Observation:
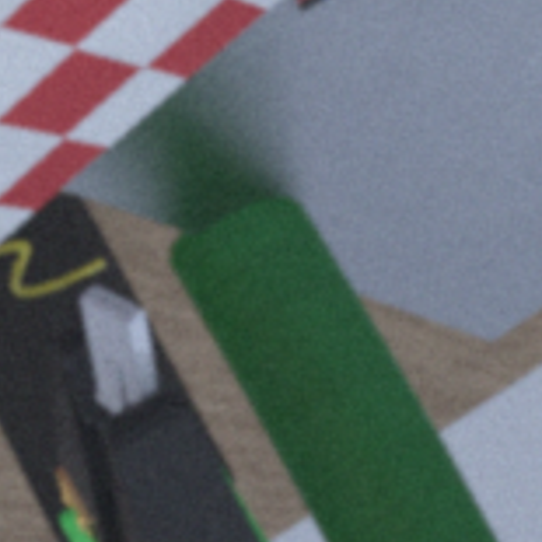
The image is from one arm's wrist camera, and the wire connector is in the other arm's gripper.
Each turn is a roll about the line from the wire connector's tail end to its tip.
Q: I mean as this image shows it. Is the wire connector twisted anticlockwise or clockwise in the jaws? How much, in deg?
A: anticlockwise, 21.2 degrees
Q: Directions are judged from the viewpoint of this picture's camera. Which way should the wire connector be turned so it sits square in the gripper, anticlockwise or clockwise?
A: clockwise
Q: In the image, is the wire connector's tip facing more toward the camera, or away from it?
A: toward
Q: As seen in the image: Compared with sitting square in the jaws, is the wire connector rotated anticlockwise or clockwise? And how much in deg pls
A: anticlockwise, 21.2 degrees
